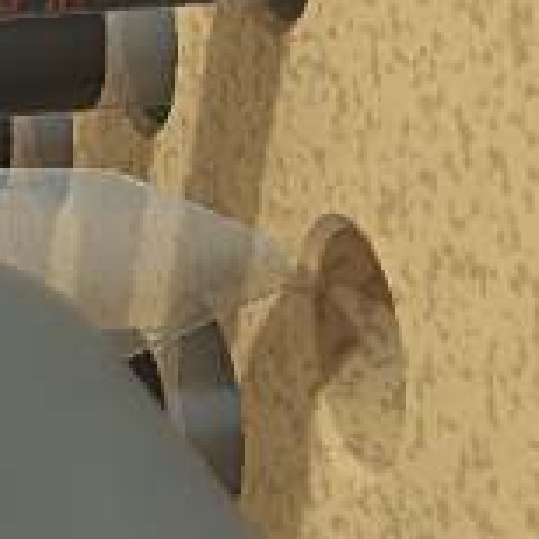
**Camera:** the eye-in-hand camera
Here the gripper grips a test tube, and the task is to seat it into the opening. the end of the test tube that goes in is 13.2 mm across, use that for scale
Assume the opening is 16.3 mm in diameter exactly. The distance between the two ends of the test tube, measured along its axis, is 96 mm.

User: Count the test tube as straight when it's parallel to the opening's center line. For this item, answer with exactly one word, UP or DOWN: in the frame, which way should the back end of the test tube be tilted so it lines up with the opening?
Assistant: DOWN
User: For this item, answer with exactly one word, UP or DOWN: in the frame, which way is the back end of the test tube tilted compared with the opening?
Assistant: UP
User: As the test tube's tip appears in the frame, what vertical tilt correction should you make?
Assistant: Tip tilted up
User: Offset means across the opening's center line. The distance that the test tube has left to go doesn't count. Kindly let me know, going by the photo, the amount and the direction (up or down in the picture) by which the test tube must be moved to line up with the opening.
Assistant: Down, 6 mm
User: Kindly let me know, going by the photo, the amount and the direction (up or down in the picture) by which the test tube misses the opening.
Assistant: Up, 6 mm
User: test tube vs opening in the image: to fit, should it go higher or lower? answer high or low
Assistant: low
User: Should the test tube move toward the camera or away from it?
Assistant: toward
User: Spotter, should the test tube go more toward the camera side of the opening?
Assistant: Yes
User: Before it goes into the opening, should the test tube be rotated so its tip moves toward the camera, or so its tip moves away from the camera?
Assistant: It should be rotated so its tip moves toward the camera.
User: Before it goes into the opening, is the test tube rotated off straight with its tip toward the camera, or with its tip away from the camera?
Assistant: It's rotated with its tip away from the camera.
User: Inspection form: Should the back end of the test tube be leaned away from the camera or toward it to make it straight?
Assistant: The back end should be leaned 2° away from the camera.
